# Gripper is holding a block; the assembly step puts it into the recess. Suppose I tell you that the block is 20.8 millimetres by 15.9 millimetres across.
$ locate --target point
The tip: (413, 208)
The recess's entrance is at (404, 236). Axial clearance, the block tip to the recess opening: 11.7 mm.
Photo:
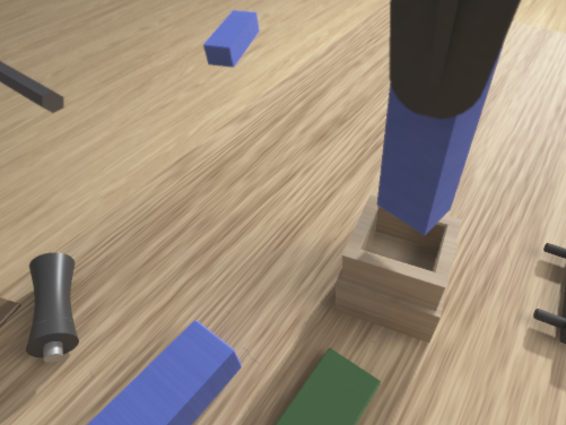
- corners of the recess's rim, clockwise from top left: (378, 206), (445, 225), (433, 270), (360, 248)
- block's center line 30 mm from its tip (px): (427, 141)
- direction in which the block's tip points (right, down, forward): [-0.01, 0.65, 0.76]
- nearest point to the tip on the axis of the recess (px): (408, 216)
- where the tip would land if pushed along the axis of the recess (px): (408, 229)
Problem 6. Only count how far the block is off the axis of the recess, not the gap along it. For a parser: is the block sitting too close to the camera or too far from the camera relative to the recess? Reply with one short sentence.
It is too far from the camera.
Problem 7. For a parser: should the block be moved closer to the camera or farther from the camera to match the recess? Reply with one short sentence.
It should be moved closer to the camera.
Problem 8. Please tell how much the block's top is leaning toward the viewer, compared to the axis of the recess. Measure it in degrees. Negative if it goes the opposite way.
0
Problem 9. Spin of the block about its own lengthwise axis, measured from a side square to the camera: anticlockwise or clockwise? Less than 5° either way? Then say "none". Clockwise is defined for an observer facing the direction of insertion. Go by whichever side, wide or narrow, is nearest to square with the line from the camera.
clockwise
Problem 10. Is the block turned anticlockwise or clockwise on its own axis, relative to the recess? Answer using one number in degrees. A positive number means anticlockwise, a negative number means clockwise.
-22
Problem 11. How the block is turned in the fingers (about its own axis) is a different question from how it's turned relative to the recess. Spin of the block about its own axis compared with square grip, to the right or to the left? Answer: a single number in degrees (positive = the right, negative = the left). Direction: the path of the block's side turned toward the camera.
-22
